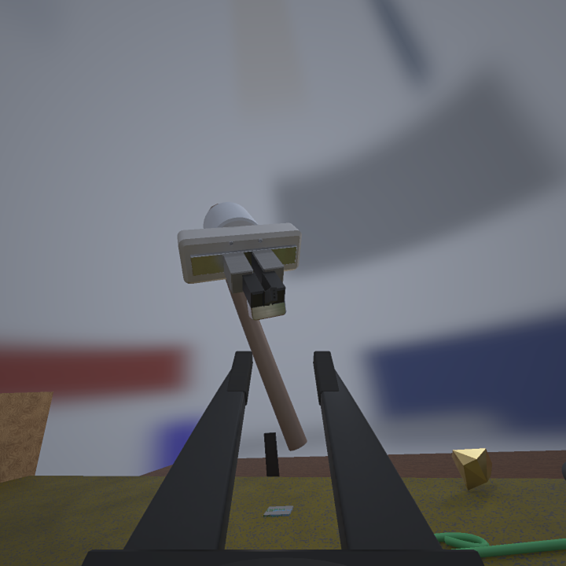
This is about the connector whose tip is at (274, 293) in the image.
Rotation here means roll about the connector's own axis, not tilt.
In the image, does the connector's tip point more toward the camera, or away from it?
Toward
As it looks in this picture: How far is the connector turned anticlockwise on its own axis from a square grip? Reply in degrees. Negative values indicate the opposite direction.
-9
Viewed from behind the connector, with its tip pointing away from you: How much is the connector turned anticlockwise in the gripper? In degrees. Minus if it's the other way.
9
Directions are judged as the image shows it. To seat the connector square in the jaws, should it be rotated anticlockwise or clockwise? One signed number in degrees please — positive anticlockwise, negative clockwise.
9
